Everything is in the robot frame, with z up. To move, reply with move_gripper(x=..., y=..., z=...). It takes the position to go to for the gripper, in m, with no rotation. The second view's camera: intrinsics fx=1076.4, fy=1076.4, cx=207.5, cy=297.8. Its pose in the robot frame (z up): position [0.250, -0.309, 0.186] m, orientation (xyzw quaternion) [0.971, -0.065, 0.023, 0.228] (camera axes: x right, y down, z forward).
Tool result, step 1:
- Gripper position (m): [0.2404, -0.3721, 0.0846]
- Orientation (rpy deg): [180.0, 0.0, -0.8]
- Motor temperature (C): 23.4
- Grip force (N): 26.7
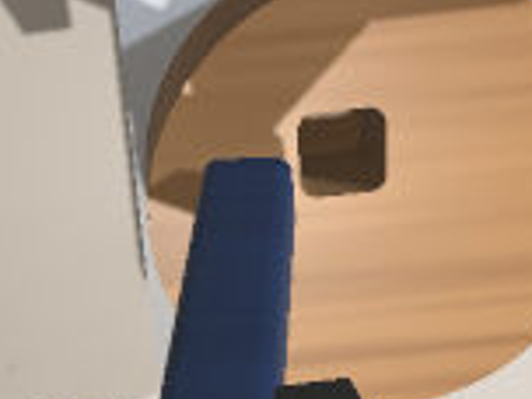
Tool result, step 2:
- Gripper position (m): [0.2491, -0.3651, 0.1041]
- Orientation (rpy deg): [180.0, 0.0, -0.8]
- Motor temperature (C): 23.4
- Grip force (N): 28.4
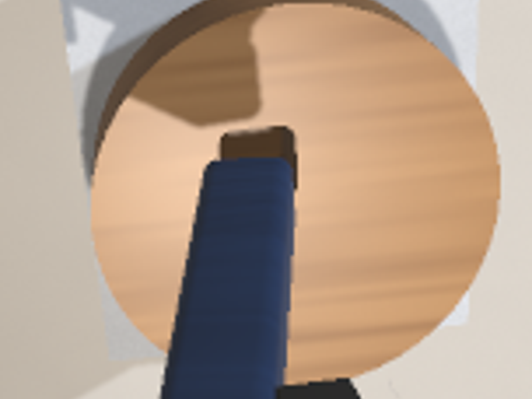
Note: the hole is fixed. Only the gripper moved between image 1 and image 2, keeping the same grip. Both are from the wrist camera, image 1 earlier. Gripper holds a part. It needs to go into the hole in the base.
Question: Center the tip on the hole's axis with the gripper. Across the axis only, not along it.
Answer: move_gripper(x=0.2524, y=-0.3695, z=0.1041)
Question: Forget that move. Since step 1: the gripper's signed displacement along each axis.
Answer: [0.0087, 0.0070, 0.0195]
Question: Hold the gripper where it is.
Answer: move_gripper(x=0.2491, y=-0.3651, z=0.1041)
